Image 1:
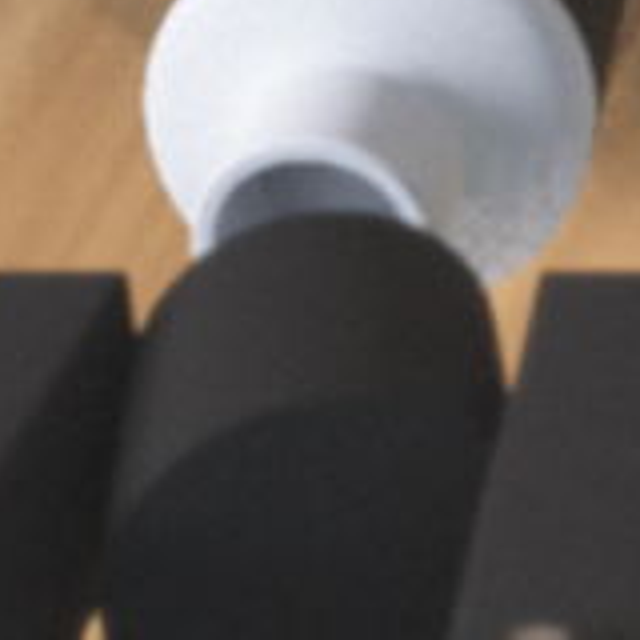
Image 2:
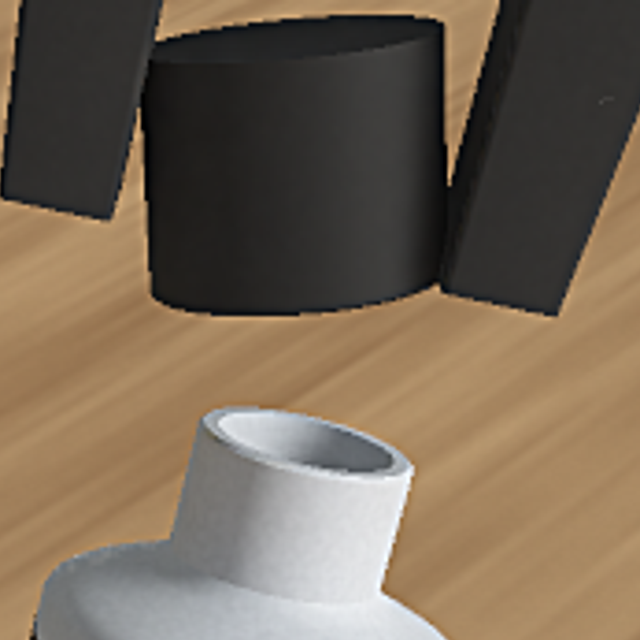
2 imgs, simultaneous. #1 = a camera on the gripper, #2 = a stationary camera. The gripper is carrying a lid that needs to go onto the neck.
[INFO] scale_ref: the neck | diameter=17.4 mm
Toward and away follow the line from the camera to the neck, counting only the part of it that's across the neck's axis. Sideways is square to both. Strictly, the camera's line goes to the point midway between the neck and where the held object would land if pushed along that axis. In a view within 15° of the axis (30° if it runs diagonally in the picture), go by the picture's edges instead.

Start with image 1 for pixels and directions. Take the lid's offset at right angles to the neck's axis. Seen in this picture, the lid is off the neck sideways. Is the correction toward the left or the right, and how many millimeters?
Toward the left, 4 mm
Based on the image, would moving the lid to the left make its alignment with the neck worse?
No
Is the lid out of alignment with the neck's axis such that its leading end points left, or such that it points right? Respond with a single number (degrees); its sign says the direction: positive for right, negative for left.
-14
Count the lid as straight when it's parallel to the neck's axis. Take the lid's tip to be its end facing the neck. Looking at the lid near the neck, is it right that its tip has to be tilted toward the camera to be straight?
Yes
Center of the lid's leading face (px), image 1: (319, 363)
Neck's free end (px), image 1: (311, 246)
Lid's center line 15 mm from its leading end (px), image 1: (322, 532)
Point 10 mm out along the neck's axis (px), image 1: (268, 338)
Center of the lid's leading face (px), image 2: (297, 283)
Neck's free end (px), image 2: (306, 441)
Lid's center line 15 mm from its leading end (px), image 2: (291, 84)
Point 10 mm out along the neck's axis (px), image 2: (339, 318)
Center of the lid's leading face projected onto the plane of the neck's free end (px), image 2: (259, 429)
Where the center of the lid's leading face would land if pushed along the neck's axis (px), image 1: (365, 252)
